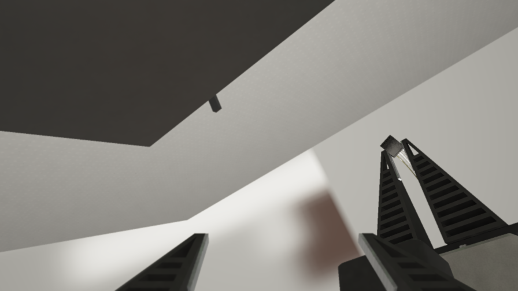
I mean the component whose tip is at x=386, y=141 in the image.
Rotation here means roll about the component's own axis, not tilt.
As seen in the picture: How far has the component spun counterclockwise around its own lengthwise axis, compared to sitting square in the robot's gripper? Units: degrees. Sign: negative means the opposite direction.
23
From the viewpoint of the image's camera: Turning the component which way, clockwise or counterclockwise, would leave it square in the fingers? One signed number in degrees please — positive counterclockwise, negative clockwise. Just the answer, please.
-23
